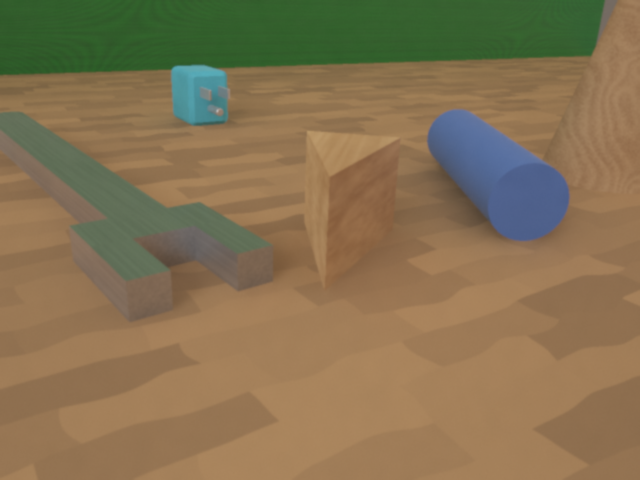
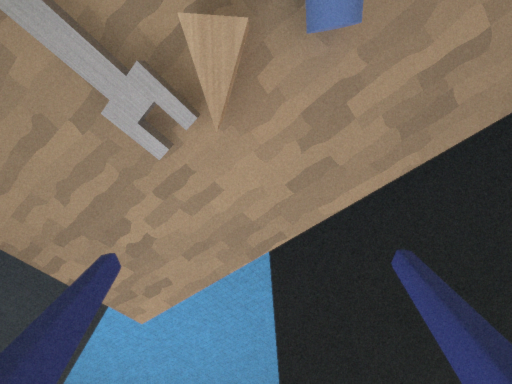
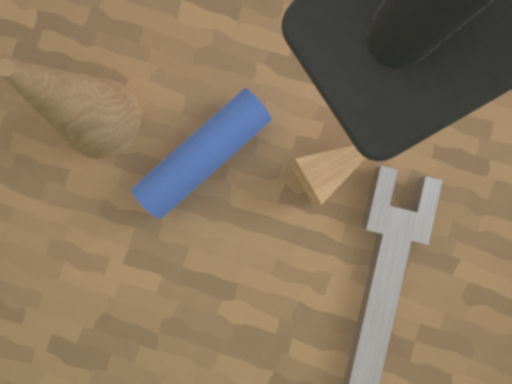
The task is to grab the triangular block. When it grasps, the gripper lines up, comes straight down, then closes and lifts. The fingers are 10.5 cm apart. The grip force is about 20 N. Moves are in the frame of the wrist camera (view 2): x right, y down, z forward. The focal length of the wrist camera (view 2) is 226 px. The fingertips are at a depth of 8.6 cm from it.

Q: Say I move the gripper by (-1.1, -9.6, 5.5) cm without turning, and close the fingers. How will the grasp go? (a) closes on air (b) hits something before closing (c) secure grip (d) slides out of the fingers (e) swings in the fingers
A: c

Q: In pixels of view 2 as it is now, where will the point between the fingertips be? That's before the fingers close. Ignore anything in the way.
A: (237, 79)

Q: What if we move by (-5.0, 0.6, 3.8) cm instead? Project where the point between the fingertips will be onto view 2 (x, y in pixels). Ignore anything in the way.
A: (165, 248)

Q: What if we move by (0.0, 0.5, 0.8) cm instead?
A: (255, 265)
